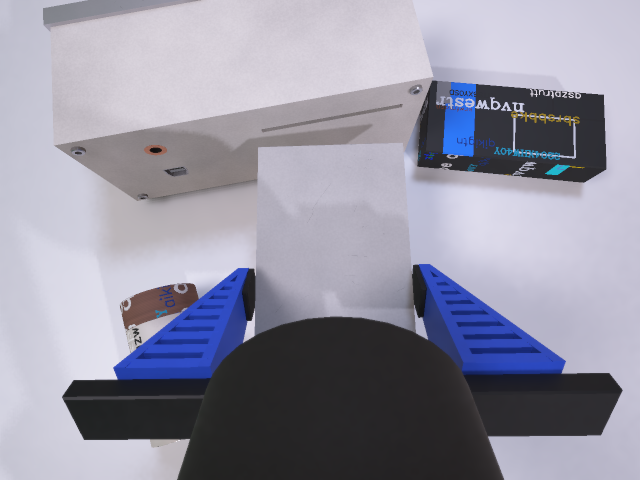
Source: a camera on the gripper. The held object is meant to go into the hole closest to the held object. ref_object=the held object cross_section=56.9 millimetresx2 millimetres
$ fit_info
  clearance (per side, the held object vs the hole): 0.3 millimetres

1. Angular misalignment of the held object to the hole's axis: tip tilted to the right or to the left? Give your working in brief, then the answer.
Tip at [330, 145]
50 mm back along its center line: [333, 271]
If it were straight, that would be at [354, 268]
The difference has a component of 21.7 px to the left
At about 2.72 px/mm, that's 21.7 / 2.72 = 8.0 mm
Its tail end leans asin(8.0 / 50) = 9° that way, so its tip points to the right
Answer: right
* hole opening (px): [332, 118]
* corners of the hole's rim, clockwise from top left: [261, 129], [403, 103], [402, 107], [262, 132]
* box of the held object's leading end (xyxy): [259, 142, 401, 149]
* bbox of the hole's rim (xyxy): [261, 103, 403, 132]
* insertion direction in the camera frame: [-0.18, -0.96, 0.23]
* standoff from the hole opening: 11.5 mm
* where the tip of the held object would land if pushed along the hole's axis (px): [325, 119]
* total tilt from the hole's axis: 9°
